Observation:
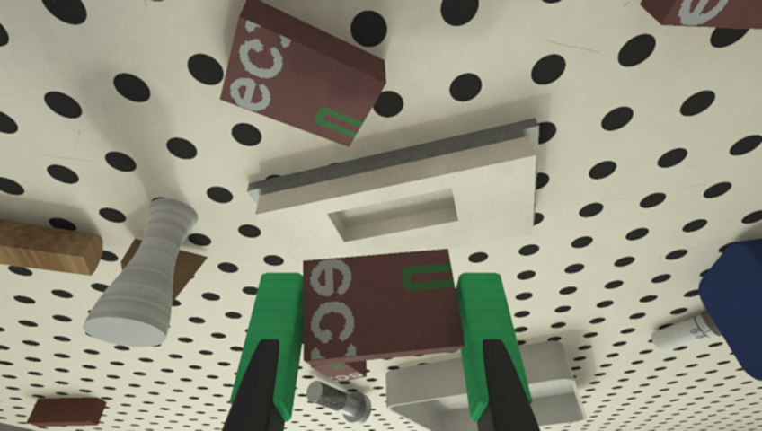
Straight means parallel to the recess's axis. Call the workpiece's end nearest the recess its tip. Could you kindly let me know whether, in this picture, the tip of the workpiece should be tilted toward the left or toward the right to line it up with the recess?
The tip should be tilted toward the right.
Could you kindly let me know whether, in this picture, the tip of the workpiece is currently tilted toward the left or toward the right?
The tip is tilted toward the left.
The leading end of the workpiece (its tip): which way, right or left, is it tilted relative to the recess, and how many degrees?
Left, 3°
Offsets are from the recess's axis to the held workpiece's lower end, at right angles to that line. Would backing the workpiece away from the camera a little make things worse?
No
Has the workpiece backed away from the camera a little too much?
No
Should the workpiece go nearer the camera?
No
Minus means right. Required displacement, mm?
-6.0 mm
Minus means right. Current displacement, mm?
6.0 mm
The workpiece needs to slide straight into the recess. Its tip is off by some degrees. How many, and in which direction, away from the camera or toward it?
14 degrees, toward the camera.
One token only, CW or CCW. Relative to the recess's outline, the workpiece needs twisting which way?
CCW
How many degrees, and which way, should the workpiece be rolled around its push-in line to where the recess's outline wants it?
15° counterclockwise.
